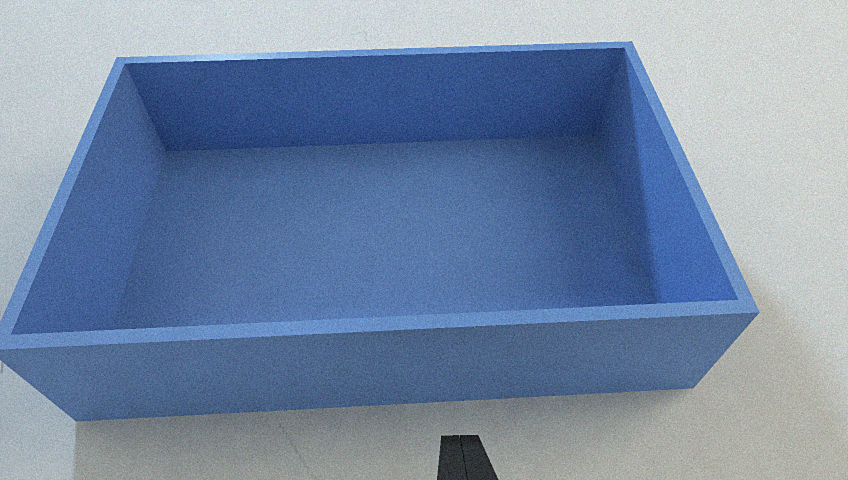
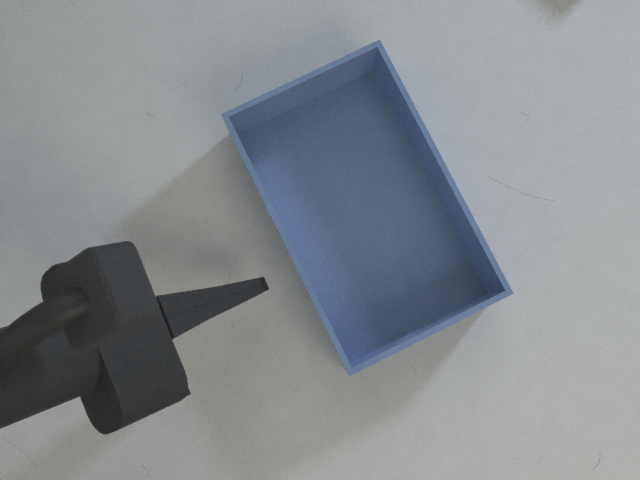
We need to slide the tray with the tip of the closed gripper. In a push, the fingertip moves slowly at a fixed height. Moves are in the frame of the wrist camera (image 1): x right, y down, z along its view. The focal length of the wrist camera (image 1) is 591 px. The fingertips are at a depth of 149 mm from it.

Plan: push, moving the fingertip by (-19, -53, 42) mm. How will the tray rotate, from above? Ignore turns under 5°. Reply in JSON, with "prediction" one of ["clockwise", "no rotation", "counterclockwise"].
{"prediction": "no rotation"}

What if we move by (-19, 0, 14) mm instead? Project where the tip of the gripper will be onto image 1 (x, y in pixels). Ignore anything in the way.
(385, 444)

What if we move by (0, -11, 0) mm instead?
(459, 420)

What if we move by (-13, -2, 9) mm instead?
(408, 443)

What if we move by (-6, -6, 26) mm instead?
(434, 409)
